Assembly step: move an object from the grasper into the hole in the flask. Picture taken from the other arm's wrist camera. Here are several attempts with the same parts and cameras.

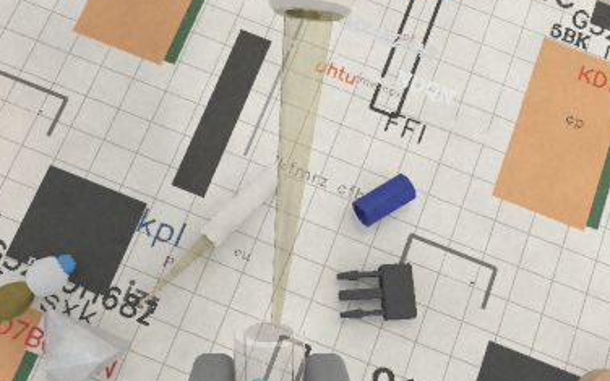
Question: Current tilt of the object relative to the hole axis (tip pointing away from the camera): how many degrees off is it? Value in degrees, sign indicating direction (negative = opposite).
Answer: -4
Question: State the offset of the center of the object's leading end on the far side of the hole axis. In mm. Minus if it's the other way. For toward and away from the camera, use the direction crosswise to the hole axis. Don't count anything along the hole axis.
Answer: -2

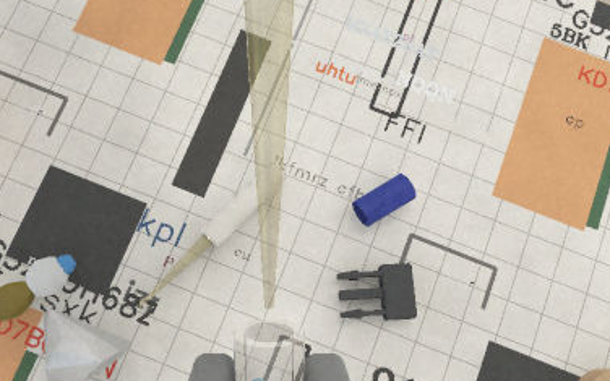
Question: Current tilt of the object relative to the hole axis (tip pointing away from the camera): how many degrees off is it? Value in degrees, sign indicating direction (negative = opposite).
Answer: 0
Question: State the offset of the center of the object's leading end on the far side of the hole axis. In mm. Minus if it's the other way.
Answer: 0

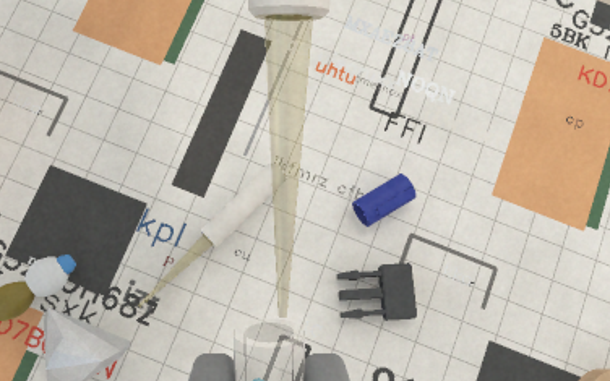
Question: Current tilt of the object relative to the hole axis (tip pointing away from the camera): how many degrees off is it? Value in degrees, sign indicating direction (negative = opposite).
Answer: 0
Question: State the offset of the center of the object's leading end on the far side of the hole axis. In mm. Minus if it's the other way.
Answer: +4

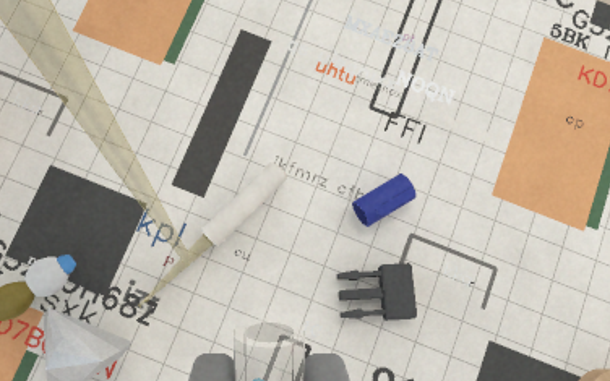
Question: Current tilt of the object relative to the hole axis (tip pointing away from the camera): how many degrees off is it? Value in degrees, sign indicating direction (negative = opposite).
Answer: +16
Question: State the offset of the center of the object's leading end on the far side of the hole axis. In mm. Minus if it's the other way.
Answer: +5

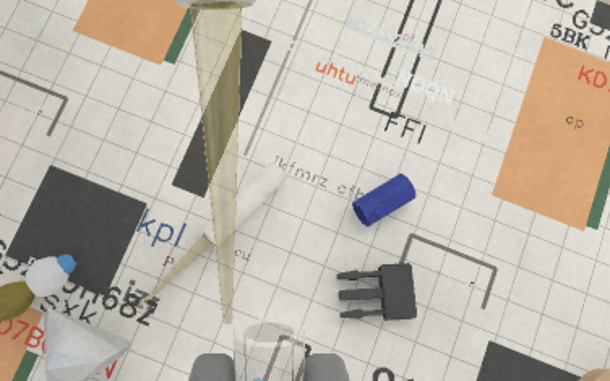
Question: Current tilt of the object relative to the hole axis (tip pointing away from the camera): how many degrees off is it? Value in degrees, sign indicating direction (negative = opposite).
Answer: 0
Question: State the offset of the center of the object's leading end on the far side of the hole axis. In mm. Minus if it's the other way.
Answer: -2

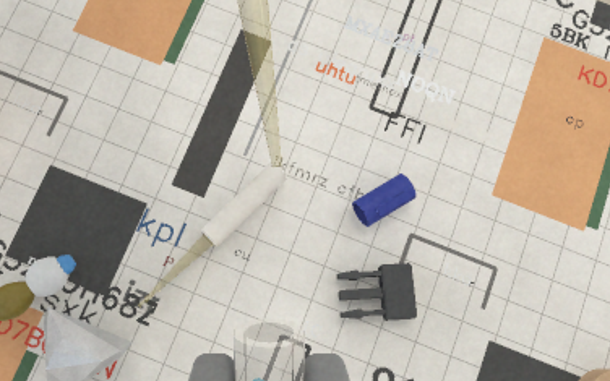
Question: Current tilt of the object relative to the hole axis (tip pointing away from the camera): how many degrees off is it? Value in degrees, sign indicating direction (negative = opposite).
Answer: -16
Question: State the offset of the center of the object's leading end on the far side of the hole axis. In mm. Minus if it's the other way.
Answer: -3

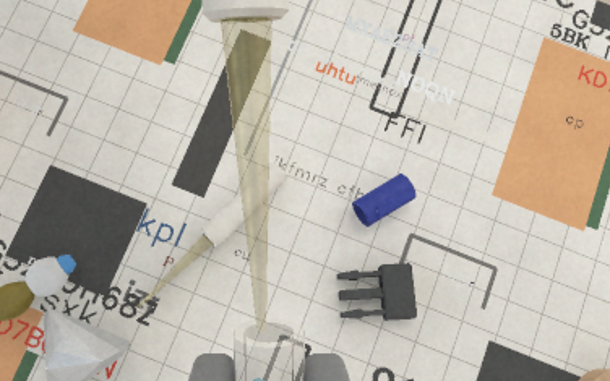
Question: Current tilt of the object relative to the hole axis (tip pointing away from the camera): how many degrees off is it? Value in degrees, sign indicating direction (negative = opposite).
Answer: 0
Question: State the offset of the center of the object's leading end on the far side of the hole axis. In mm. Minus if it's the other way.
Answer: -1

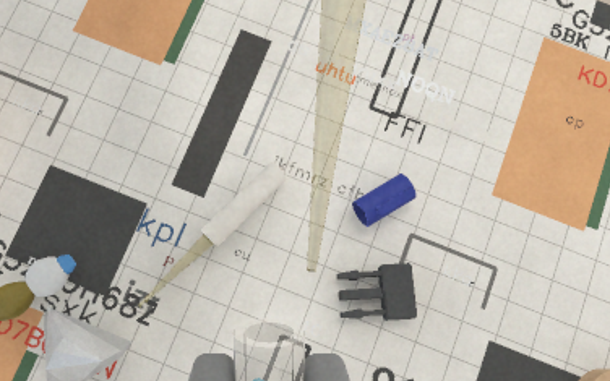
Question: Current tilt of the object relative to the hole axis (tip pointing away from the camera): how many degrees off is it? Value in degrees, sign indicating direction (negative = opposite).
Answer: -4
